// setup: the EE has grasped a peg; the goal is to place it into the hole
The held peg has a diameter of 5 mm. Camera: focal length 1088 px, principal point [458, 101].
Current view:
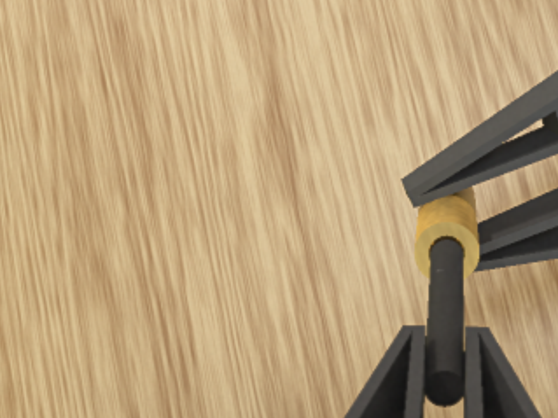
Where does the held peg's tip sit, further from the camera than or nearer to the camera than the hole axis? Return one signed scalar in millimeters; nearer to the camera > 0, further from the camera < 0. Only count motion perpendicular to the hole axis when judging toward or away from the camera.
-0.1

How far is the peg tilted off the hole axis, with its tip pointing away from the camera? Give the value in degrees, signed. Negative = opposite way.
-6.0
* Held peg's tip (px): [446, 254]
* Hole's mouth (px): [446, 253]
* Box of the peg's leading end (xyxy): [430, 239, 463, 269]
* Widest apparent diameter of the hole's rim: 35 px
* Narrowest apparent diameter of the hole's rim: 33 px
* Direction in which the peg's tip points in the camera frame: [0.00, -0.30, 0.95]

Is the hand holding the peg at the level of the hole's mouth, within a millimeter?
Yes
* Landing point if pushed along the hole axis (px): [446, 253]
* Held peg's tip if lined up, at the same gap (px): [446, 254]
